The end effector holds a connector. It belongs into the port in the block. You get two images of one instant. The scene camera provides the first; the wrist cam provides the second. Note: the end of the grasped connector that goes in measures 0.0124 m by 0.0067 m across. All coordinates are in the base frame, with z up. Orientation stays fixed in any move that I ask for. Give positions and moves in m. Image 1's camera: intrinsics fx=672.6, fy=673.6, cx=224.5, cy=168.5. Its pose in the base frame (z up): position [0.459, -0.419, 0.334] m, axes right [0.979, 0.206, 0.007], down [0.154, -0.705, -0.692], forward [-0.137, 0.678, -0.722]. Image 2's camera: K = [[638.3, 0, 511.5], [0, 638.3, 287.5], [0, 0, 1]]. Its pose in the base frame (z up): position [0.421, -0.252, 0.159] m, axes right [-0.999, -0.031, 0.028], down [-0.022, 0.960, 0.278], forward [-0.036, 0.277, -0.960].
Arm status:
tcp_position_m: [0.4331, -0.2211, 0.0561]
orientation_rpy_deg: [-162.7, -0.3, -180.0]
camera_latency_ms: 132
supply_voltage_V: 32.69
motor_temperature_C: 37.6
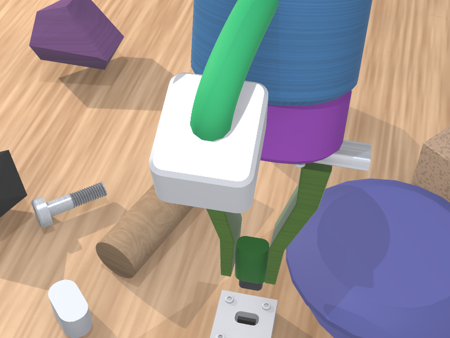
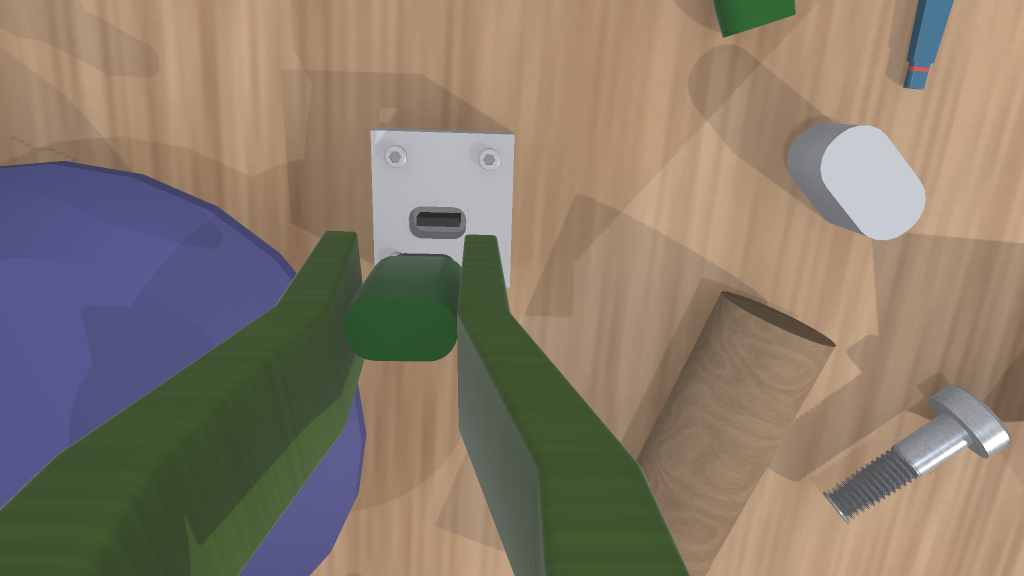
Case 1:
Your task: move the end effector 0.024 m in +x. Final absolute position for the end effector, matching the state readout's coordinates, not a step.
[0.4571, -0.2211, 0.0561]
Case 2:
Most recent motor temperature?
37.6 C
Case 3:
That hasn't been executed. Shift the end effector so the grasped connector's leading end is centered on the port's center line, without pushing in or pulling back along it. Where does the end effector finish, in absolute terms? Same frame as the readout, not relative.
[0.4326, -0.2255, 0.0561]
